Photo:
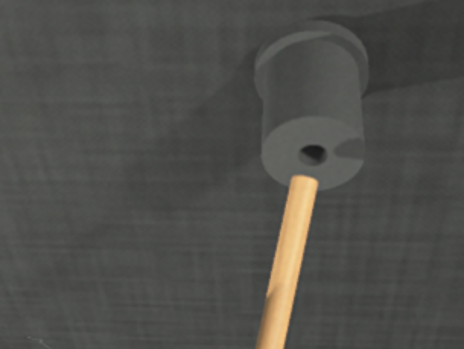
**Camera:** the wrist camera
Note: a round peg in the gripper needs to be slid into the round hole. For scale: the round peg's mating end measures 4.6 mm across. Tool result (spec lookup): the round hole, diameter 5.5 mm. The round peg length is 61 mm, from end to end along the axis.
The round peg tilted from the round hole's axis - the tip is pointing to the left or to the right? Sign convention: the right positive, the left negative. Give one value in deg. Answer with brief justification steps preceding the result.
Tip at (304, 180)
30 mm back along its center line: (269, 347)
If it were straight, that would be at (306, 322)
The difference has a component of 39.7 px to the left
At about 6.24 px/mm, that's 39.7 / 6.24 = 6.4 mm
Its back end leans asin(6.4 / 30) = 12° that way, so its tip points to the right
Answer: 12
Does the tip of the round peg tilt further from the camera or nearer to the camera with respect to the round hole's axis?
nearer
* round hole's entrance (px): (312, 155)
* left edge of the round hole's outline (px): (297, 155)
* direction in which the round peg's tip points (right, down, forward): [0.23, -0.95, 0.21]
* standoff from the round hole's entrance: 6.3 mm
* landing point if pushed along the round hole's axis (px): (304, 155)
